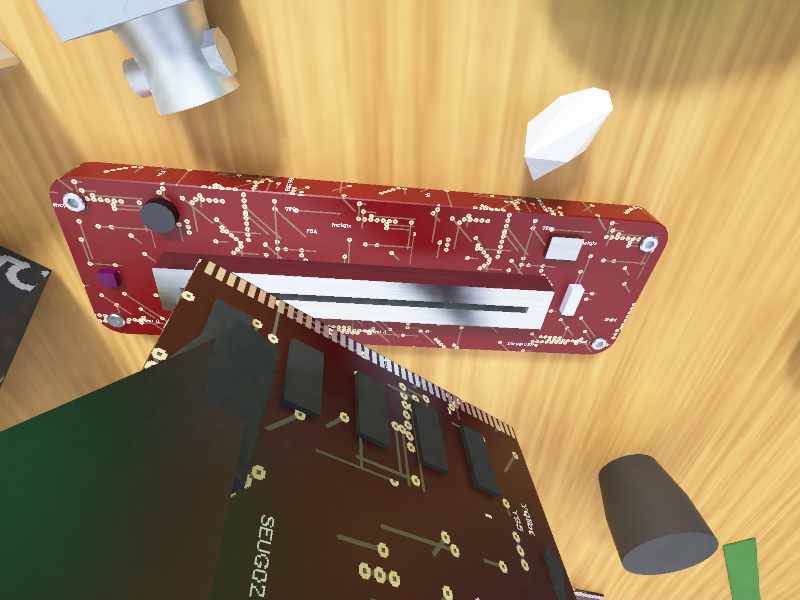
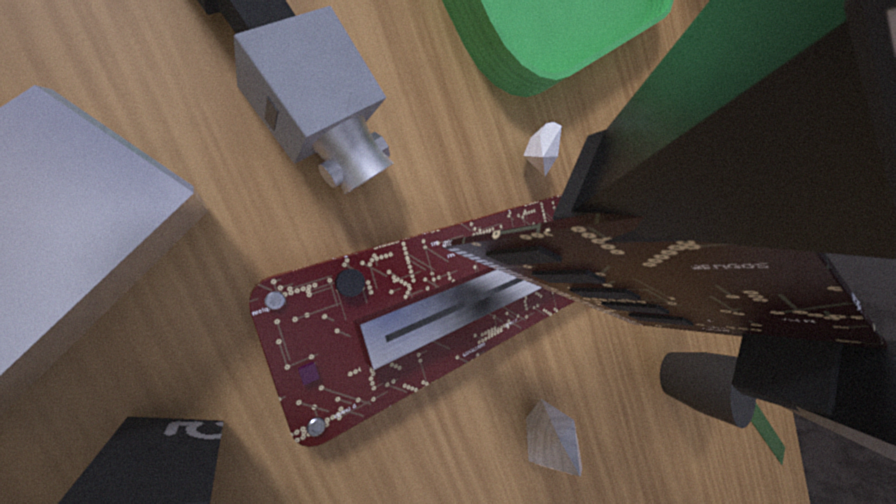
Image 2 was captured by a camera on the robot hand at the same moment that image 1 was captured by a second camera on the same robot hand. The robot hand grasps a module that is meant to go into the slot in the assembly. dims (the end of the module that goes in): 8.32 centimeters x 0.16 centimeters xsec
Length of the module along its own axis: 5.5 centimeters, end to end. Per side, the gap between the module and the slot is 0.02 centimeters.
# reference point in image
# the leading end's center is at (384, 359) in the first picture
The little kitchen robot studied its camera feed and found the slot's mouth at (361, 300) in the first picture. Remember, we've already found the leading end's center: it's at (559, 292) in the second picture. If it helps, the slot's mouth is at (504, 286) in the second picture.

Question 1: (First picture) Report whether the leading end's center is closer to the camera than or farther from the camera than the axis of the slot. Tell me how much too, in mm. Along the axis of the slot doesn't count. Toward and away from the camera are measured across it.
Farther, 2.9 mm
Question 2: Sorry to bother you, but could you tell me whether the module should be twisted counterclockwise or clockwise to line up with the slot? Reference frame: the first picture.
Counterclockwise
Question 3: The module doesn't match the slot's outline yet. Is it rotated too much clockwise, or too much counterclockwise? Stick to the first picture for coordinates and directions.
It's rotated too much clockwise.
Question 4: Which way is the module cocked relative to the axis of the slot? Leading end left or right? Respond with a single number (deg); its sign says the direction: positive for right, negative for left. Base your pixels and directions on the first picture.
-3
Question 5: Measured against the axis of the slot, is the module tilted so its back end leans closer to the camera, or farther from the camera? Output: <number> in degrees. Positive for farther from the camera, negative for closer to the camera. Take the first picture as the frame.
-1
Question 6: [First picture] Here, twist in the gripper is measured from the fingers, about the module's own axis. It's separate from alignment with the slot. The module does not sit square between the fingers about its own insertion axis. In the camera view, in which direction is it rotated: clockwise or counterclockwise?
Counterclockwise
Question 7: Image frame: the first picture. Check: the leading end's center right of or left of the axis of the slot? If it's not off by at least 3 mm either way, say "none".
Right
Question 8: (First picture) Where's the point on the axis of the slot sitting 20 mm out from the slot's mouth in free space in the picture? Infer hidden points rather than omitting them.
(358, 359)
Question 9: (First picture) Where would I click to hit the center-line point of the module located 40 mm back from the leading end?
(404, 552)
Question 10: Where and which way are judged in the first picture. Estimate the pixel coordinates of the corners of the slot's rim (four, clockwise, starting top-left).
(187, 288), (522, 306), (520, 312), (188, 294)
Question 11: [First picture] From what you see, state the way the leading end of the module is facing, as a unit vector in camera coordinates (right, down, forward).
[-0.10, -0.58, 0.81]
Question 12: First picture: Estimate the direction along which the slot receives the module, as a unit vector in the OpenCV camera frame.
[-0.05, -0.60, 0.80]
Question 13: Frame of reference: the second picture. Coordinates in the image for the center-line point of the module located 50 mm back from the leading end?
(812, 301)
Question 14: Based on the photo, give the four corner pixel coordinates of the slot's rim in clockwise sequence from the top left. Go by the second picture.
(390, 333), (579, 250), (580, 255), (392, 340)
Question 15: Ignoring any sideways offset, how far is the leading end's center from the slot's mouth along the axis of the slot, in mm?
17.1 mm
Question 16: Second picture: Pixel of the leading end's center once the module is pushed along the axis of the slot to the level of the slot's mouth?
(518, 288)
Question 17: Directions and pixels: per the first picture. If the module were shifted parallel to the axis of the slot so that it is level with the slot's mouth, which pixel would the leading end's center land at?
(383, 310)
